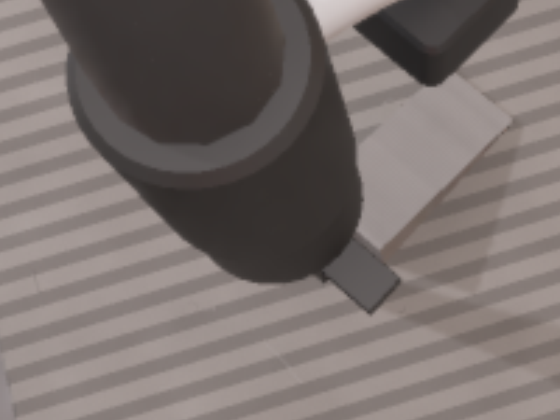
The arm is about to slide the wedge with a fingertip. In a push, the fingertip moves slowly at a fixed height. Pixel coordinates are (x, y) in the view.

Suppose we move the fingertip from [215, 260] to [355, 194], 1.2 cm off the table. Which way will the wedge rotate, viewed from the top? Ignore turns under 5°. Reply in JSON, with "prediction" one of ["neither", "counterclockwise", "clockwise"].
{"prediction": "neither"}
